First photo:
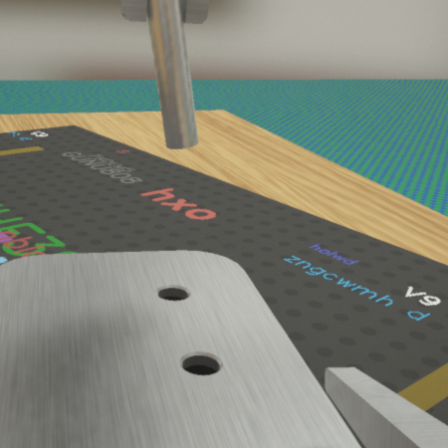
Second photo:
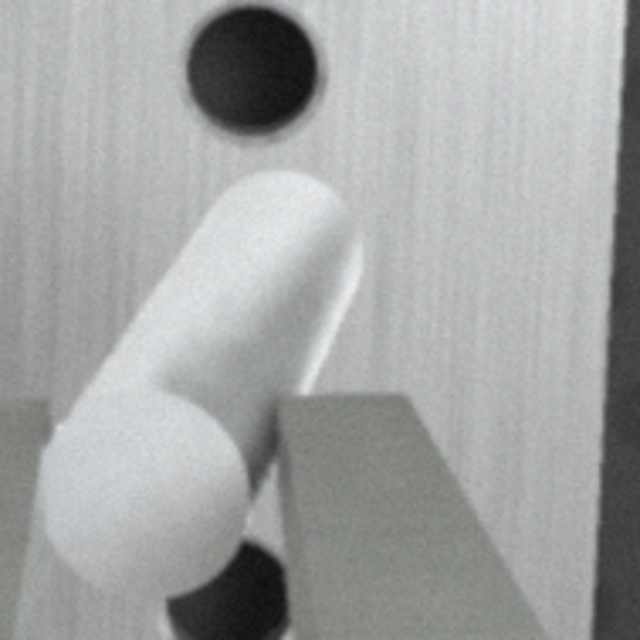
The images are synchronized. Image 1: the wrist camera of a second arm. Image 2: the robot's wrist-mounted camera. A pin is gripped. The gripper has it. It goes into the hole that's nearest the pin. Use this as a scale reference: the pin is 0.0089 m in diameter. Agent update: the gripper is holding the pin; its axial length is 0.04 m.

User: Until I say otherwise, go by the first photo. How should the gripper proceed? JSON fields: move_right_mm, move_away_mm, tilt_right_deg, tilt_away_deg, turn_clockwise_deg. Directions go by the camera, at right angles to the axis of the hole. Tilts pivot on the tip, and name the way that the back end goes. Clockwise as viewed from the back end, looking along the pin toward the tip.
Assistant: {"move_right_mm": -0.4, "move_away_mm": 0.7, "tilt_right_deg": 10, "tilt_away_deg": 2, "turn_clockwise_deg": 0}
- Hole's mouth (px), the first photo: (173, 292)
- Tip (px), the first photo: (182, 144)
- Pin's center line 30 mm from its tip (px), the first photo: (166, 29)
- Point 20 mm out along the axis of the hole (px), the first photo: (176, 230)
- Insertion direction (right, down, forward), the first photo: [-0.05, 0.93, 0.37]
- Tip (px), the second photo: (282, 251)
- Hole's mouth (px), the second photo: (252, 73)
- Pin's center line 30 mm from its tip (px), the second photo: (184, 422)
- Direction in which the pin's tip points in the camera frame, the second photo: [0.12, -0.10, 0.99]
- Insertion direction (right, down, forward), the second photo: [-0.06, -0.10, 0.99]
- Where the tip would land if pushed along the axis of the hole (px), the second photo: (255, 84)
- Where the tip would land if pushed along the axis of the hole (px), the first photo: (174, 293)
